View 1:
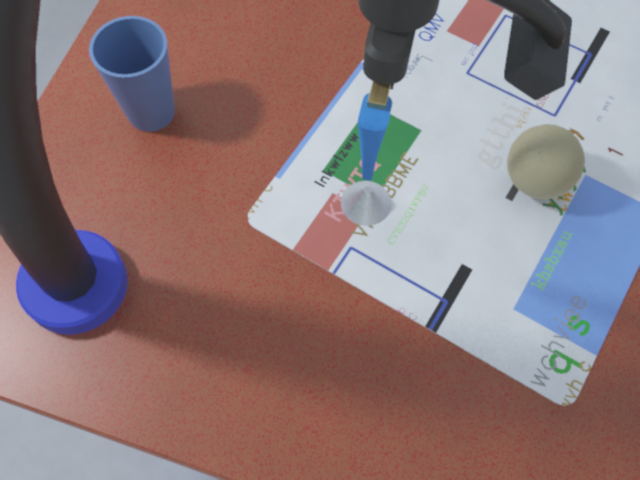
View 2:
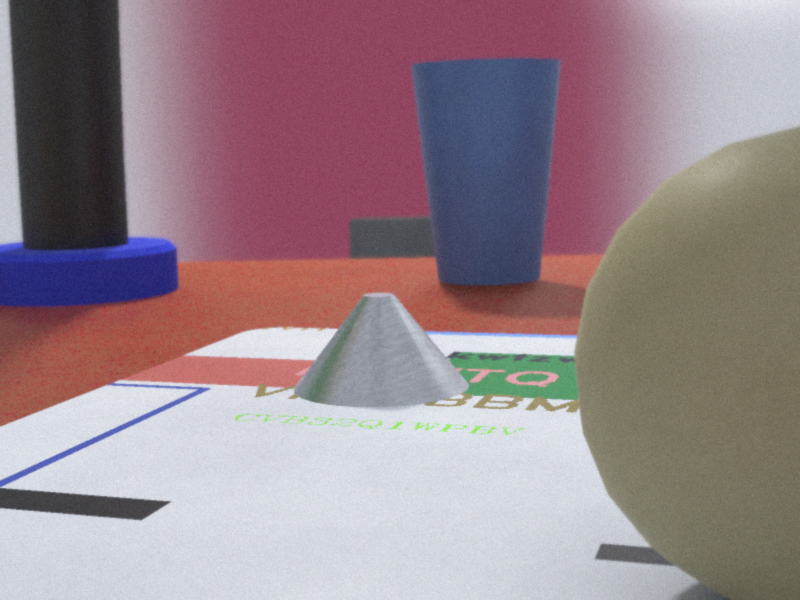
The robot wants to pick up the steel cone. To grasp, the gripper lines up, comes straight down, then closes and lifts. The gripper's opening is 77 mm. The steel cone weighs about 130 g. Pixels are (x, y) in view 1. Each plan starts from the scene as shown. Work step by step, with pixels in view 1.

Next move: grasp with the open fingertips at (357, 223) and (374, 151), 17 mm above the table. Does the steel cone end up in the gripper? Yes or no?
Way in: clear.
The fingers overlap it by 8 mm from their tips.
They meet a corner or a slope.
That's too steep for friction to hold.
Answer: No

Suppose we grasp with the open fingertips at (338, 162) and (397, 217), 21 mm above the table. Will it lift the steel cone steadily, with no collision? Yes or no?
Way in: clear.
The fingers overlap it by 4 mm from their tips.
They meet a corner or a slope.
That's too steep for friction to hold.
Answer: No
